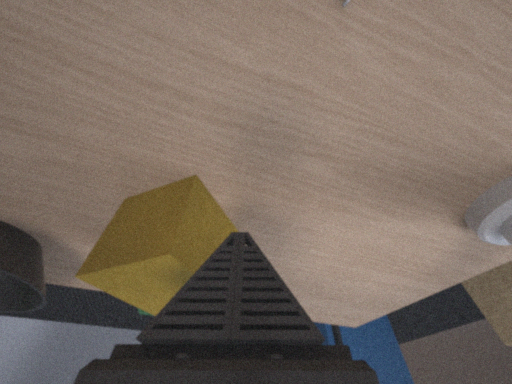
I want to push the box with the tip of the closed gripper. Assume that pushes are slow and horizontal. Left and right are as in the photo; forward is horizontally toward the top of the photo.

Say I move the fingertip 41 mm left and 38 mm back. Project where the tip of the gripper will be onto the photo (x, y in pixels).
[186, 267]

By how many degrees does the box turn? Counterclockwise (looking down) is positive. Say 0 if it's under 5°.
0
